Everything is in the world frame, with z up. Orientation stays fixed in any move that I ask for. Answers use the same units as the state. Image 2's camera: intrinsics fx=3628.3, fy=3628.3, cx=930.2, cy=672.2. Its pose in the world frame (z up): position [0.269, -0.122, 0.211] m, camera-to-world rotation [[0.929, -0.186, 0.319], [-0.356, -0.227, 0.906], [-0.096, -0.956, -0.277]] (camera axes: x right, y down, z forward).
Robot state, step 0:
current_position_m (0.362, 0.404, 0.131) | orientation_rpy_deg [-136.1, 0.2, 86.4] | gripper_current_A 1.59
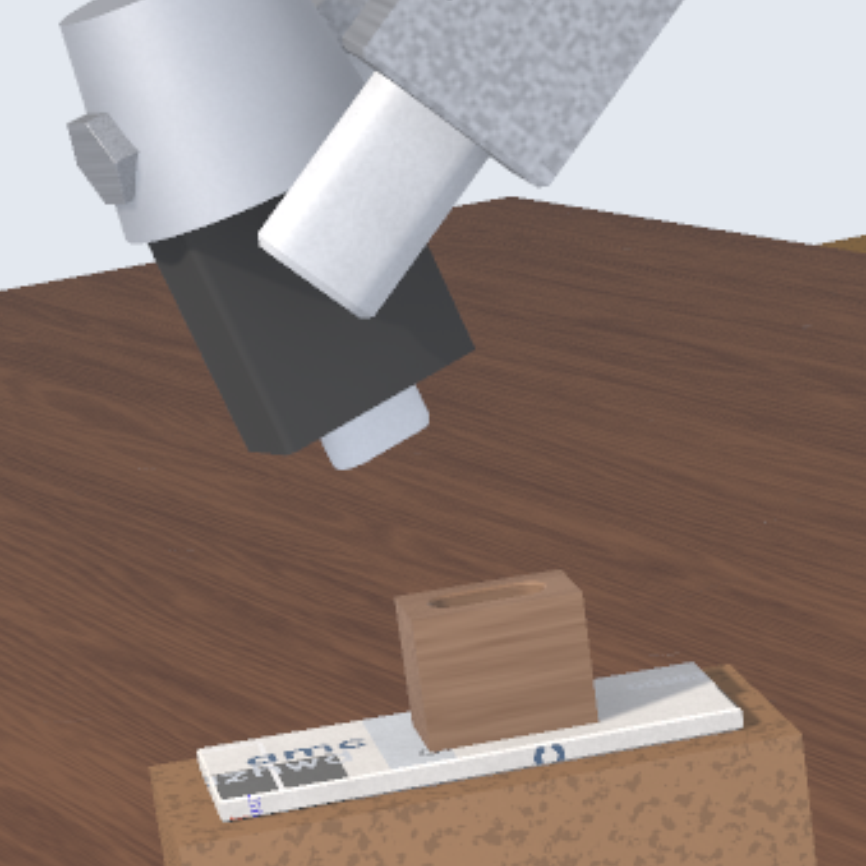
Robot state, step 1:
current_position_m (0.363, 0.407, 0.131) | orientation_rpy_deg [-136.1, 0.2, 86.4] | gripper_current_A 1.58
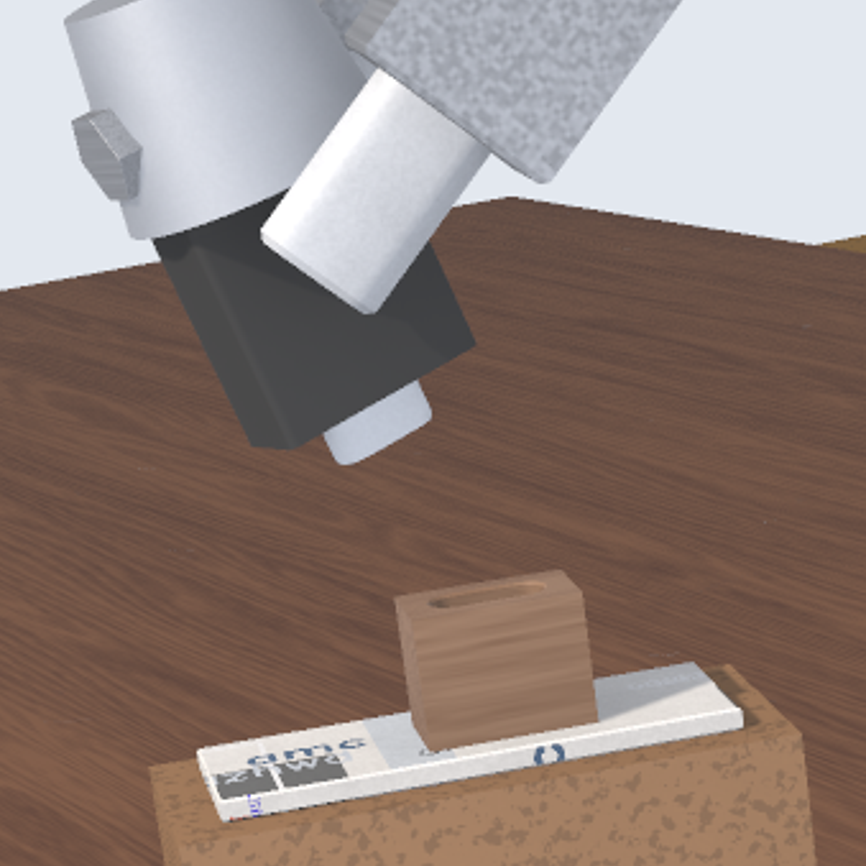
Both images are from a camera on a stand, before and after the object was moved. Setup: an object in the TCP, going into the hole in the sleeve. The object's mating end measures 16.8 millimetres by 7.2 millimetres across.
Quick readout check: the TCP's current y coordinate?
0.407 m
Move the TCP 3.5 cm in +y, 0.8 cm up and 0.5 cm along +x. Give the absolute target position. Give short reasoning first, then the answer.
Now at (0.363, 0.407, 0.131)
Move by (0.005, 0.035, 0.008)
x: 0.363 + 0.005 = 0.368
y: 0.407 + 0.035 = 0.442
z: 0.131 + 0.008 = 0.139
Final answer: (0.368, 0.442, 0.139)
